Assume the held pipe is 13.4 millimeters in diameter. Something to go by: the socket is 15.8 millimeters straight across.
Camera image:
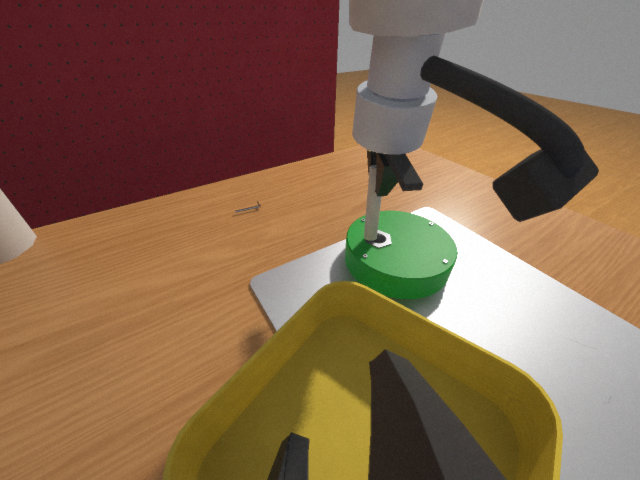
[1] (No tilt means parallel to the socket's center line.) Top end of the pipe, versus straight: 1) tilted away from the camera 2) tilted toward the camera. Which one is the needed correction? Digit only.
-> 2
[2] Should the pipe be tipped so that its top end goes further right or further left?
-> right
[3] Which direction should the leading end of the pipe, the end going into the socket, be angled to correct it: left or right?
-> left
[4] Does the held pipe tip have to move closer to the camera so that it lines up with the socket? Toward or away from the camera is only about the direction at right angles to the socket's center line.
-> No
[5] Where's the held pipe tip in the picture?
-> [370, 237]
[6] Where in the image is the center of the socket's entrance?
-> [378, 238]
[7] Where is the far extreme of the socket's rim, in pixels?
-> [378, 233]
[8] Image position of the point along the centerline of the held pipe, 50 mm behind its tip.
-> [374, 191]
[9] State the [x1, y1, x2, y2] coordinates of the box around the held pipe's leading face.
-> [363, 234, 376, 240]
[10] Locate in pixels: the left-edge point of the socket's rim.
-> [370, 236]
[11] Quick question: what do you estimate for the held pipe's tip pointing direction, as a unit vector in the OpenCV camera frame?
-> [0.01, 0.86, 0.51]
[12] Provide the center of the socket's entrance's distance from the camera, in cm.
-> 29.7 cm
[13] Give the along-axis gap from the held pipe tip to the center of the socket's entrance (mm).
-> 2.1 mm
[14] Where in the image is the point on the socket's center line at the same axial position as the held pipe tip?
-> [378, 236]
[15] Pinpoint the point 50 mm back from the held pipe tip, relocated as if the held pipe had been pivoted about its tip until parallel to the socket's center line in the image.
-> [376, 194]
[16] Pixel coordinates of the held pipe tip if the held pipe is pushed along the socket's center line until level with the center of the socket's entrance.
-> [370, 238]
